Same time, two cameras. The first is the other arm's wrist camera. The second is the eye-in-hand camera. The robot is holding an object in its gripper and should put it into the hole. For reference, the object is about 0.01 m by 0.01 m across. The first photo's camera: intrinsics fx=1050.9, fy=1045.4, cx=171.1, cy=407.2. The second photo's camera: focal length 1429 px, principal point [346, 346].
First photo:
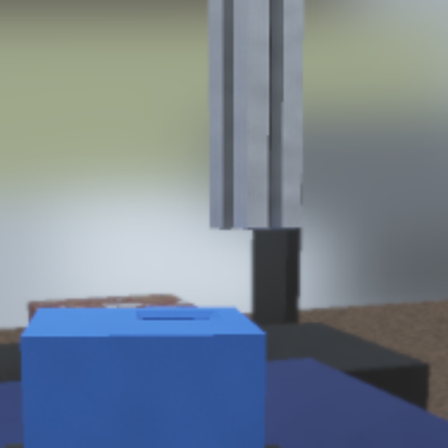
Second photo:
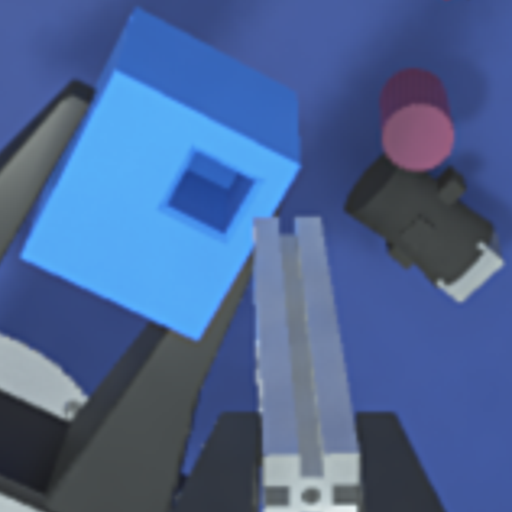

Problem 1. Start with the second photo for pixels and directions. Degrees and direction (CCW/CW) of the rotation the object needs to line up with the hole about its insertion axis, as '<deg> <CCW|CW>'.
29.0 CW
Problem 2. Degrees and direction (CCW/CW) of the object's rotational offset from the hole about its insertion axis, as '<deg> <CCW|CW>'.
29.0 CCW
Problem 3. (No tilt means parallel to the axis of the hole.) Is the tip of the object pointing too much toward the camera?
No
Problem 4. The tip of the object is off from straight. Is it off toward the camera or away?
away
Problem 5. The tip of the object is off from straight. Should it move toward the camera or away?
toward
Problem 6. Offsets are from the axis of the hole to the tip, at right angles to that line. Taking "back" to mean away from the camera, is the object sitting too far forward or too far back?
too far back
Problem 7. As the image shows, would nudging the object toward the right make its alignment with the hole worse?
Yes
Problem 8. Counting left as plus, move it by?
12.0 mm
